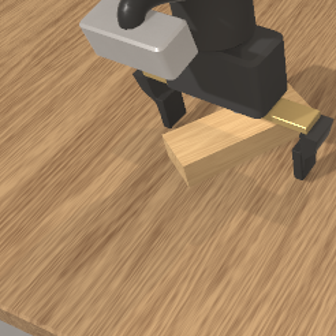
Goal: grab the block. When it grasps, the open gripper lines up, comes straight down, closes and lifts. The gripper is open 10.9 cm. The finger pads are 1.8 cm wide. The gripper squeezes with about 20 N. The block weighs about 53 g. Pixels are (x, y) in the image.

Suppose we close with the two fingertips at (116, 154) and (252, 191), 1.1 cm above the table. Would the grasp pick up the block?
No.
